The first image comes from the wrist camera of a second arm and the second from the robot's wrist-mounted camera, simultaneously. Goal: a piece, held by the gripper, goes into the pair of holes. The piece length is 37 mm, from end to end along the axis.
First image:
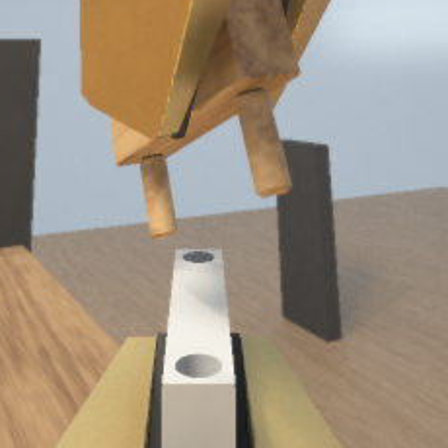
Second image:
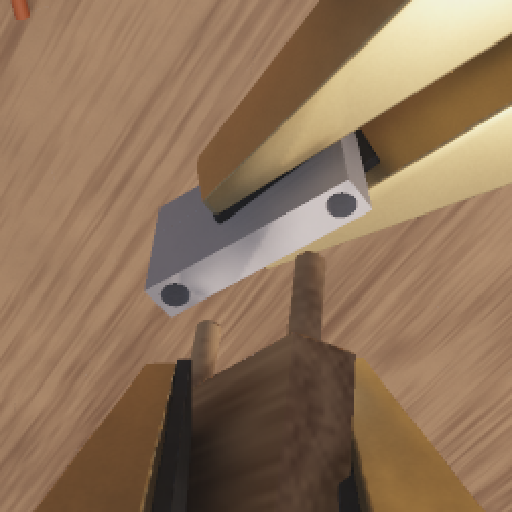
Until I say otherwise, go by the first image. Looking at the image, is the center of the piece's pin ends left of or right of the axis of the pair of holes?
Right

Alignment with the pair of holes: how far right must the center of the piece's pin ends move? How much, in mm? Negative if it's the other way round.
-2.2

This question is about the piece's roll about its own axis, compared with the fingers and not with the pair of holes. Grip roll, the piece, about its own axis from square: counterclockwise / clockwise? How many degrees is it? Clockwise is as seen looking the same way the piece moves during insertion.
Clockwise, 27°

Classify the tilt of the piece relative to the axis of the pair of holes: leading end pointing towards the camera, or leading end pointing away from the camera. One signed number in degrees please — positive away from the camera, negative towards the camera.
-19

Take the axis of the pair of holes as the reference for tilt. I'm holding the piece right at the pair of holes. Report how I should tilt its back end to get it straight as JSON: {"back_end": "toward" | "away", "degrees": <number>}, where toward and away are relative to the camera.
{"back_end": "toward", "degrees": 19}

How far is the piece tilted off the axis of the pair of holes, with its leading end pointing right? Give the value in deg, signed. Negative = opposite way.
12

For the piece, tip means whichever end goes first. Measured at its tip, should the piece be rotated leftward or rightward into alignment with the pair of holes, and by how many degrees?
Leftward, 12°

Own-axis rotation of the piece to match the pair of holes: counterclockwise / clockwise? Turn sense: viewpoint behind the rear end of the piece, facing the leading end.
Clockwise

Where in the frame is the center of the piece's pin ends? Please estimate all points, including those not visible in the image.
[212, 218]

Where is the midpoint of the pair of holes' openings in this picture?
[198, 300]

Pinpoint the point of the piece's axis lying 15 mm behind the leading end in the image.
[194, 124]

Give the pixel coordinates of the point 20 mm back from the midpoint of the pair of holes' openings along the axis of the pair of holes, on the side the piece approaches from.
[198, 168]

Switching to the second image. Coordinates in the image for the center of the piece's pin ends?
[255, 293]

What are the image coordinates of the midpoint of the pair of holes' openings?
[256, 251]

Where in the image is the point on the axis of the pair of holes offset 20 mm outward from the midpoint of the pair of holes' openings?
[256, 340]

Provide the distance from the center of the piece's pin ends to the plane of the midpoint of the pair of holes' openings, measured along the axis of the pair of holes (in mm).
12.5 mm

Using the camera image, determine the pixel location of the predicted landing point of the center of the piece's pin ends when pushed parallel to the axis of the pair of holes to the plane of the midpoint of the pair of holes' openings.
[255, 241]

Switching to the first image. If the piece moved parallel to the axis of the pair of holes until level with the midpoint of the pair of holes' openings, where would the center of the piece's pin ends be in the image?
[212, 304]

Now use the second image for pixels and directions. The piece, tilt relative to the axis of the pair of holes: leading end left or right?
Right

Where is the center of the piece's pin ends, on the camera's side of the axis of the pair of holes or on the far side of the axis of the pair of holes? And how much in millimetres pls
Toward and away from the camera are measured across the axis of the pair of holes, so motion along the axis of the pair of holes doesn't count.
Camera's side, 2.5 mm
